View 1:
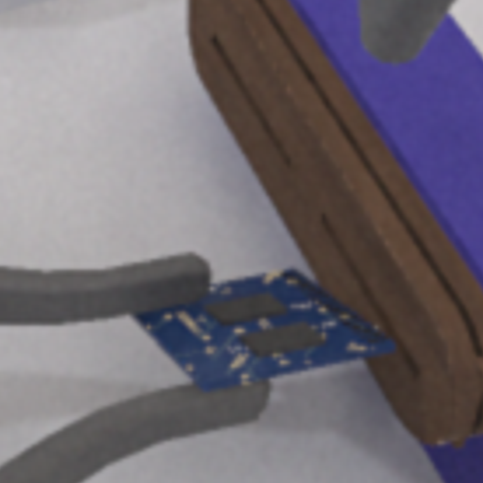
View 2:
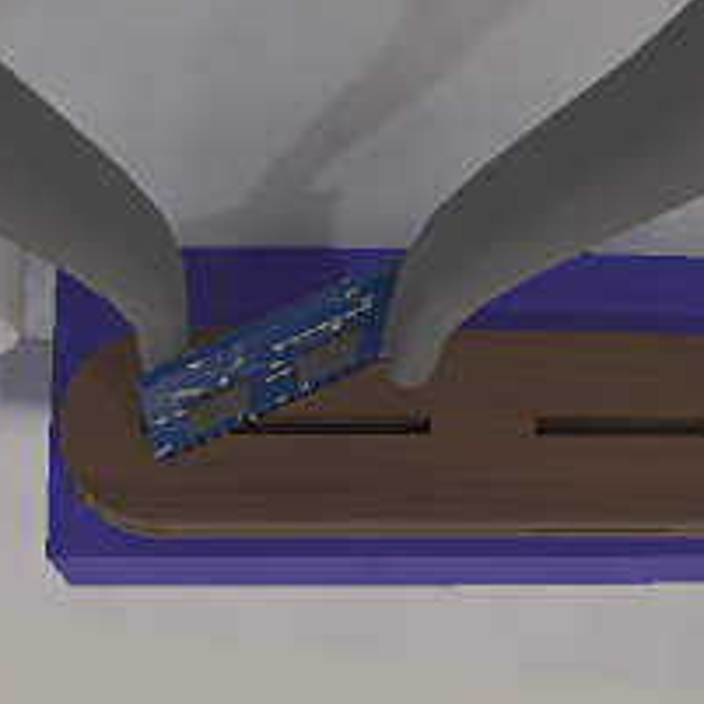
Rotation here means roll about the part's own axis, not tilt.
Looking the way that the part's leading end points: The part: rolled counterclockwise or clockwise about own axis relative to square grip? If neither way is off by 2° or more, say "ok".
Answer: Counterclockwise
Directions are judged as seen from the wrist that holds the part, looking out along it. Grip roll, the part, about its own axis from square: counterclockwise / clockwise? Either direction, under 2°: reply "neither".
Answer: Counterclockwise
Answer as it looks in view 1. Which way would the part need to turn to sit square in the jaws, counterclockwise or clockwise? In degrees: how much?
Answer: Clockwise, 26°
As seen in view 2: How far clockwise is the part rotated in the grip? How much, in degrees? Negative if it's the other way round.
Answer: -26
